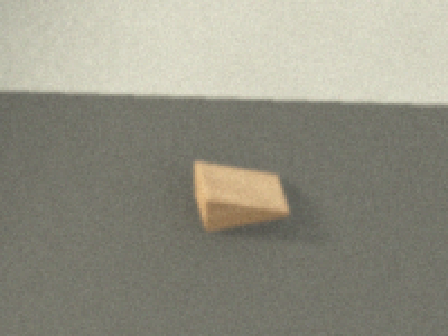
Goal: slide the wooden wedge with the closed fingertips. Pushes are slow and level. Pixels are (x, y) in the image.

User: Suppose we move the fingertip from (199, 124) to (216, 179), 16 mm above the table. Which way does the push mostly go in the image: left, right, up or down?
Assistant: down

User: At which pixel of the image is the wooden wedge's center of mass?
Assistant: (231, 196)

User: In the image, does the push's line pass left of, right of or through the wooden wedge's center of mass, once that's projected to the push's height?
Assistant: Left of it

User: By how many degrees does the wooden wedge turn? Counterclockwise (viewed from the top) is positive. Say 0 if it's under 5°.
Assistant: 28
